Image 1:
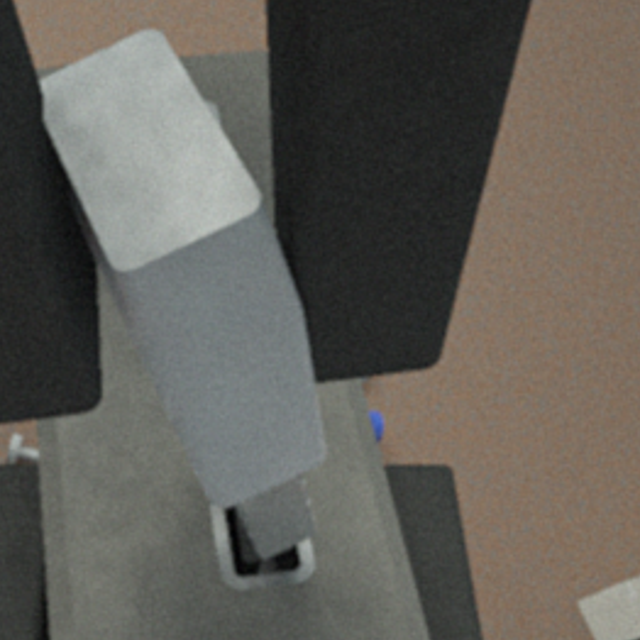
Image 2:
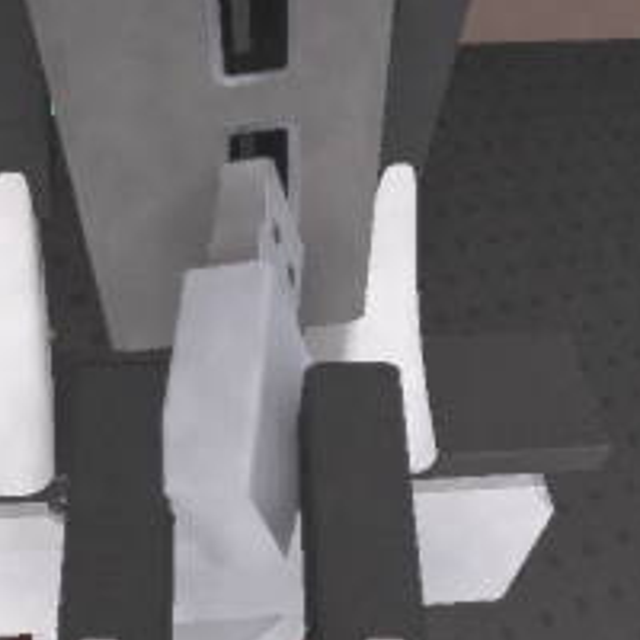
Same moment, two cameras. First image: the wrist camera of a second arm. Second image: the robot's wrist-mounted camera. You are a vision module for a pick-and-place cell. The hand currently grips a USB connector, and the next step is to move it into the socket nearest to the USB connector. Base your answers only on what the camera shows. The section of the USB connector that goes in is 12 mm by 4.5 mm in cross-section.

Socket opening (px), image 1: [254, 499]
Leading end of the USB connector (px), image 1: [257, 482]
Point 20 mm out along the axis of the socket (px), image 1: [278, 338]
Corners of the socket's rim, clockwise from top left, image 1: [210, 434], [273, 426], [303, 570], [234, 579]
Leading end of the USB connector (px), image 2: [264, 207]
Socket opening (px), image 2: [259, 183]
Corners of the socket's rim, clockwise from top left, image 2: [227, 134], [288, 126], [288, 226], [234, 233]
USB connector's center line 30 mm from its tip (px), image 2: [229, 509]
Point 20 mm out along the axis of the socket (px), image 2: [294, 366]
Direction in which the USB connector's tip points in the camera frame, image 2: [0.10, -0.86, 0.49]
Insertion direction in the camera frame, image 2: [-0.12, -0.86, 0.50]
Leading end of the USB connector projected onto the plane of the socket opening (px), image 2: [259, 183]
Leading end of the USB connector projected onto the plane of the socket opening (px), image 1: [254, 499]
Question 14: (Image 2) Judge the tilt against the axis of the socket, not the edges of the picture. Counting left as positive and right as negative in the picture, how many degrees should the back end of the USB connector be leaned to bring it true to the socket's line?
-13°
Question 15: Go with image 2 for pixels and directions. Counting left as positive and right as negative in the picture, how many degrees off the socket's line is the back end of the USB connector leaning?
13°
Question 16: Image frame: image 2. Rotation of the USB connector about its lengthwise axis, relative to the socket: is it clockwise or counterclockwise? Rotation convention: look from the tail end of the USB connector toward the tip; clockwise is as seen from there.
Counterclockwise
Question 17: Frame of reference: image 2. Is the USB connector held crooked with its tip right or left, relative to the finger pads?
Right
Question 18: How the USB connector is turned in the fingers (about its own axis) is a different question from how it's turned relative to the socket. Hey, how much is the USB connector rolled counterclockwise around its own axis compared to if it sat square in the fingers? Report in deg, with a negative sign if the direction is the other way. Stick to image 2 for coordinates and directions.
17
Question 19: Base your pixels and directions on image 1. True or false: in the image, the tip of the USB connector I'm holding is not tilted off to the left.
True
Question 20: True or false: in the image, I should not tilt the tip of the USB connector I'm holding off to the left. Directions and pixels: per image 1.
False
